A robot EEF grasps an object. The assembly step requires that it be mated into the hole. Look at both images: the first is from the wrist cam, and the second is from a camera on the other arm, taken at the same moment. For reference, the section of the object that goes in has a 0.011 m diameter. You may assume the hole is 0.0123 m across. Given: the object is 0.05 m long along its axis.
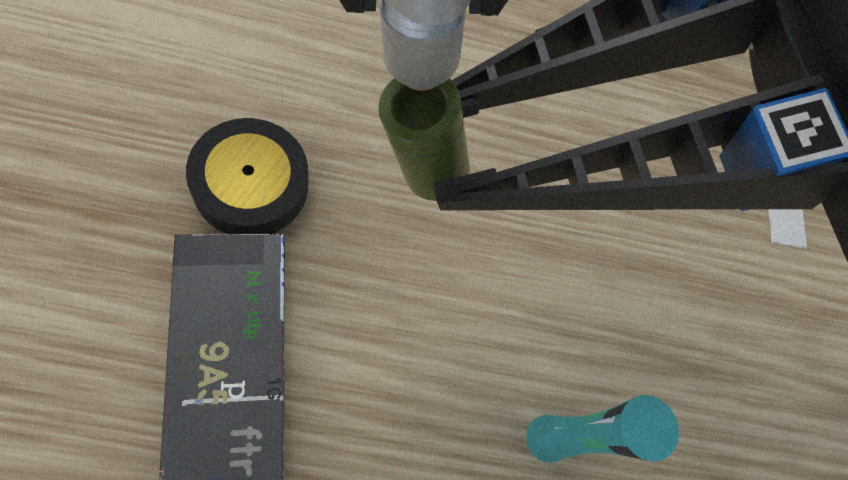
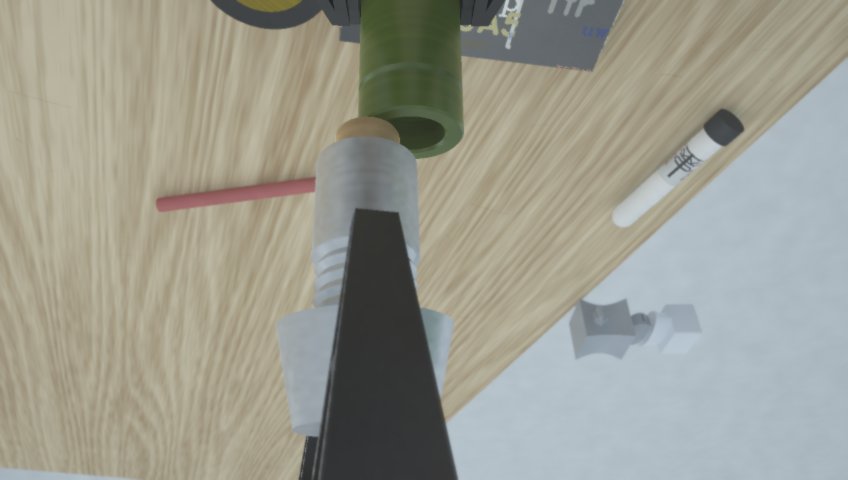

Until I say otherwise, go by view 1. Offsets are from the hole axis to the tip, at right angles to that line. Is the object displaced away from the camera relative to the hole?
Yes

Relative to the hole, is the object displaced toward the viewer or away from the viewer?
Away from the viewer

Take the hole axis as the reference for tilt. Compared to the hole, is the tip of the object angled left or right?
Left.

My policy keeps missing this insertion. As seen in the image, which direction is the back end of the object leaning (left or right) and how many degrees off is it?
Right, 7.8 degrees

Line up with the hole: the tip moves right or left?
left

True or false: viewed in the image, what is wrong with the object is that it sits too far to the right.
True
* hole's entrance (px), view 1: (419, 104)
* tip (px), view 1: (421, 70)
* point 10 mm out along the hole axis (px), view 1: (413, 81)
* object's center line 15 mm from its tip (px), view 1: (422, 30)
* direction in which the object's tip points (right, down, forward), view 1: [-0.01, 0.29, 0.96]
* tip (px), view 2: (367, 135)
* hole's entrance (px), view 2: (410, 135)
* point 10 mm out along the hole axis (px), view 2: (410, 187)
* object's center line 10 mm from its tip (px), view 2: (367, 184)
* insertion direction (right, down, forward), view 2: [-0.01, -0.94, 0.34]
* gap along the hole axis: 1 mm
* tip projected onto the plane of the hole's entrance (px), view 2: (367, 129)
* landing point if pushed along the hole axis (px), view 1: (422, 73)
